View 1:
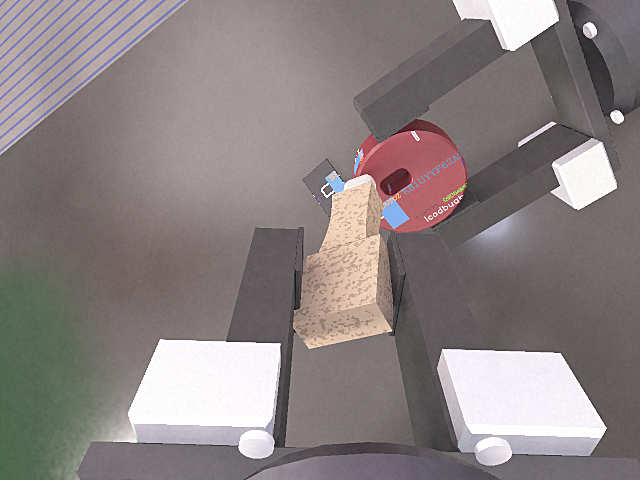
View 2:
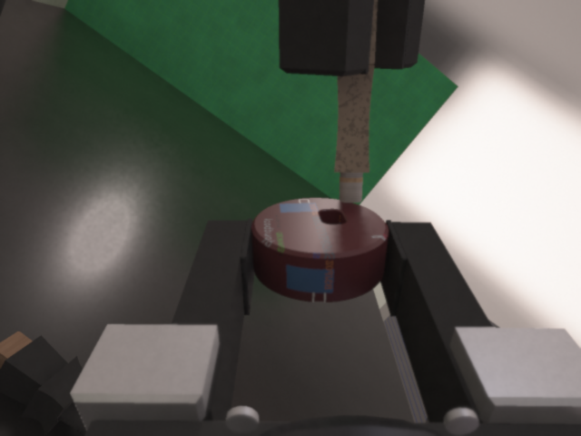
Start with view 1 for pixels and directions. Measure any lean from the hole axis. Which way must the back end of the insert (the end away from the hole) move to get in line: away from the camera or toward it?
Toward it
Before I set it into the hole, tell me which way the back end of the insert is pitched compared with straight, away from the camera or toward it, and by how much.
Away from the camera by 3°
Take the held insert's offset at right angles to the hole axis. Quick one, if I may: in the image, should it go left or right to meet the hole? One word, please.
right
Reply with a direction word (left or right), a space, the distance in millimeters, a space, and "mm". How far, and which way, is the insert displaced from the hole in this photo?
left 13.8 mm
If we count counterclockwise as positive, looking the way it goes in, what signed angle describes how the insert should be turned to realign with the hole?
12°
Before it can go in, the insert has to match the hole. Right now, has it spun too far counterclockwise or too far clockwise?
clockwise
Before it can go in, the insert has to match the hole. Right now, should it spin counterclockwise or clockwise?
counterclockwise
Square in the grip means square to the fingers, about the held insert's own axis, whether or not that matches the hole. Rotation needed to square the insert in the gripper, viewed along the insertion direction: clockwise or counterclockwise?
Clockwise
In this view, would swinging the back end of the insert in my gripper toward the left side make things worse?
Yes
